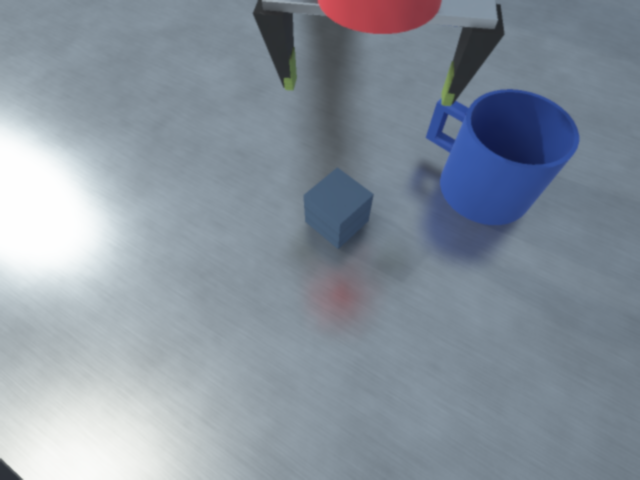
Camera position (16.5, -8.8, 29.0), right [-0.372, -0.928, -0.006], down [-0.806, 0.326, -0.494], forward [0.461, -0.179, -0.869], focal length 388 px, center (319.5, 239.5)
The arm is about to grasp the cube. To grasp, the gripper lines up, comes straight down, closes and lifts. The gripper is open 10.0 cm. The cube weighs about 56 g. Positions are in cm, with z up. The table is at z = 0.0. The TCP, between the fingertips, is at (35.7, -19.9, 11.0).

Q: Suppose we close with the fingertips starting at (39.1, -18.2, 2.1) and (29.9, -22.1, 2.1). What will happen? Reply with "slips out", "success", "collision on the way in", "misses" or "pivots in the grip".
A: misses
